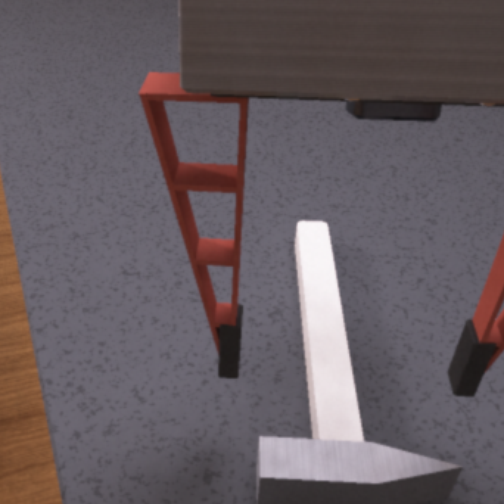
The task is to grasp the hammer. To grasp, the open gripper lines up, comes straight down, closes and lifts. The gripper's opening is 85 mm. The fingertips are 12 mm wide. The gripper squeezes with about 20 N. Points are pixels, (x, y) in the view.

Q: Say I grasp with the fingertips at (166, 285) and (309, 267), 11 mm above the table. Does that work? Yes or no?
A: No
